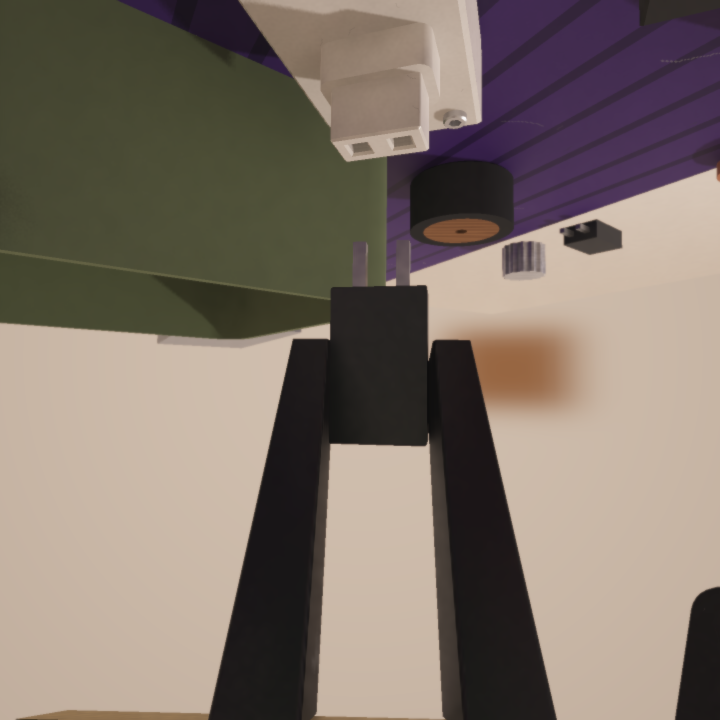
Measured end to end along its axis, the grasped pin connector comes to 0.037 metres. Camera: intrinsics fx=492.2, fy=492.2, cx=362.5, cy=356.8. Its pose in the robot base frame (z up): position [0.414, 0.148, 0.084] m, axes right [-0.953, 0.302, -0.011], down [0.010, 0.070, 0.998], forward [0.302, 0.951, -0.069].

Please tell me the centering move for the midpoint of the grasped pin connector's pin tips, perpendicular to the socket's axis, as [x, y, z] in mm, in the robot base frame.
[0.0, -1.8, 0.0]
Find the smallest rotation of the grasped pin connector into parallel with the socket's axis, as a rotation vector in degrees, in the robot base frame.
[0, 0, 0]
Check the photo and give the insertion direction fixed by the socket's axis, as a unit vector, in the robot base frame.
[0.00, 0.00, -1.00]
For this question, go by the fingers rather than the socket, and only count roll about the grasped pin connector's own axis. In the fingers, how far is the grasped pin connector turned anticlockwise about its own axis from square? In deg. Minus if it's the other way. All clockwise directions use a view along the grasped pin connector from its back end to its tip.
8.1
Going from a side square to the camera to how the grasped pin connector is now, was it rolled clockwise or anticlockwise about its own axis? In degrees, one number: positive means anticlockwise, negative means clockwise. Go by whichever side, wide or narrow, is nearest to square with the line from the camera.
7.1
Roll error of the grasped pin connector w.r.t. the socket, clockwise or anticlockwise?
Clockwise
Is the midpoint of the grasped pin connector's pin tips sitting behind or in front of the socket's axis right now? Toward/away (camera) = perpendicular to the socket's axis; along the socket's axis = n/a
Behind
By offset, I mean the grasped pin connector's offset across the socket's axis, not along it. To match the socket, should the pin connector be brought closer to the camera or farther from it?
Closer
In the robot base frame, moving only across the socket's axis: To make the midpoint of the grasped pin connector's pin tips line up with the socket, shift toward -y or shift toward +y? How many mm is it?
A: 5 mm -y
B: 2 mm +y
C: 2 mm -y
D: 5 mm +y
C
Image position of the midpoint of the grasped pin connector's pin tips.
(381, 242)
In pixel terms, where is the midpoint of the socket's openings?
(380, 146)
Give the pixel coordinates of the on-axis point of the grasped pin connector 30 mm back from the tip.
(380, 405)
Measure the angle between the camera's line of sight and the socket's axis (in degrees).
62.8°
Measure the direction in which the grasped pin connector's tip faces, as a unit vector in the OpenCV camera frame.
[0.01, -1.00, 0.07]
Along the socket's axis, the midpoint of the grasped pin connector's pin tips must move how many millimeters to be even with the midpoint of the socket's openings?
18 mm
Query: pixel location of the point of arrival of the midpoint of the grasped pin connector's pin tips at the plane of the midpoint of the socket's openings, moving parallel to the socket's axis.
(382, 151)
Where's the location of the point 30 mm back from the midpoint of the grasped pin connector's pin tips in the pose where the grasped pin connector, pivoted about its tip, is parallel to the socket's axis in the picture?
(380, 405)
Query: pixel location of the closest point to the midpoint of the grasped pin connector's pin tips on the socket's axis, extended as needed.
(379, 239)
